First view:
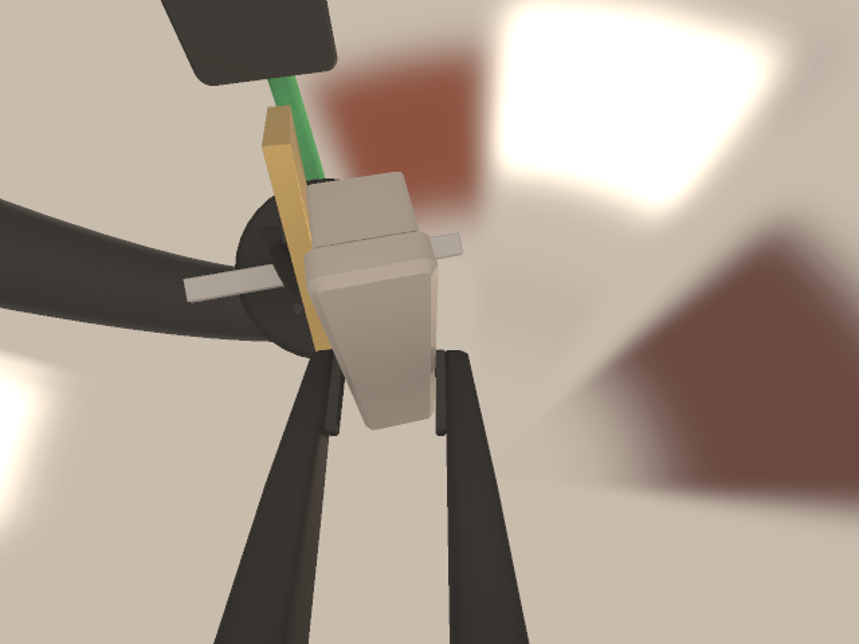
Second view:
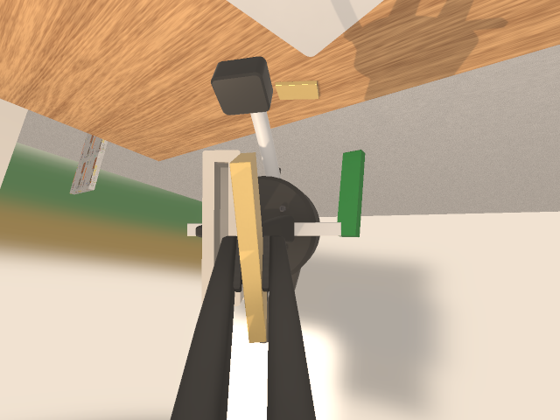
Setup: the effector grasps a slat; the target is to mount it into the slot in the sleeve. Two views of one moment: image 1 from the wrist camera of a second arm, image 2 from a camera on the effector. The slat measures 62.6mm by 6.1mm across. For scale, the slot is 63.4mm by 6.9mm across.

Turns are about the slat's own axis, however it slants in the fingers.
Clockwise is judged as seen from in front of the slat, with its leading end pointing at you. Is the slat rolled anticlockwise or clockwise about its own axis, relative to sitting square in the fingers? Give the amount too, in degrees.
clockwise, 3°
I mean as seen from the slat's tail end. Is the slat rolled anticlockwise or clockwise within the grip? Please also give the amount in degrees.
anticlockwise, 3°
